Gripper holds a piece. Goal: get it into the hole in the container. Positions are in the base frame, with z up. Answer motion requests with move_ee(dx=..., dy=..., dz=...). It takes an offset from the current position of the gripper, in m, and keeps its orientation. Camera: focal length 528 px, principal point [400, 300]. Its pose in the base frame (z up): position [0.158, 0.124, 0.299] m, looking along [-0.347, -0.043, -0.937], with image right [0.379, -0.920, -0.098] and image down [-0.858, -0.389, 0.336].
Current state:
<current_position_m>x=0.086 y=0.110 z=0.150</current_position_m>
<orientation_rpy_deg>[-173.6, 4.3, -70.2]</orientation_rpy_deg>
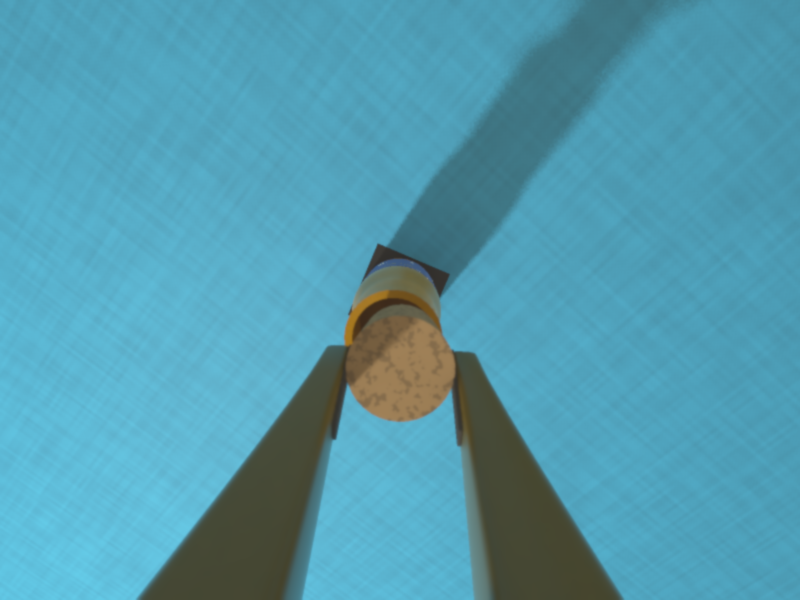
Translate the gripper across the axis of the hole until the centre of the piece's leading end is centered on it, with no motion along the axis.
move_ee(dx=-0.001, dy=0.003, dz=0.000)
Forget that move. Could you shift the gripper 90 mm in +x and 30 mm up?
move_ee(dx=0.090, dy=0.000, dz=0.030)
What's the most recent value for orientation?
[-173.6, 4.3, -70.2]
